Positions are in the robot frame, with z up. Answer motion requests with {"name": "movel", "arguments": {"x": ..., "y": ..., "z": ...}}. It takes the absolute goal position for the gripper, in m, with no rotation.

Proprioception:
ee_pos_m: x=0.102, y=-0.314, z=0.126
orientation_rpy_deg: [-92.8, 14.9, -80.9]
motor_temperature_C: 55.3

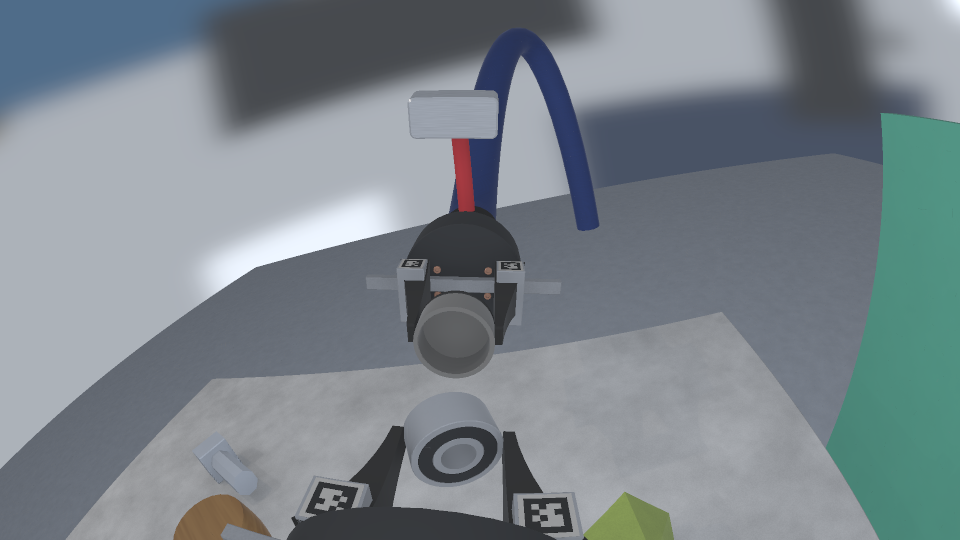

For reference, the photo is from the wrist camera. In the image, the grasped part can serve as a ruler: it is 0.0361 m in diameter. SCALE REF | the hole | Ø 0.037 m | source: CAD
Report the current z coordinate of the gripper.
0.126 m

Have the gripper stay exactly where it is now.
{"name": "movel", "arguments": {"x": 0.102, "y": -0.314, "z": 0.126}}
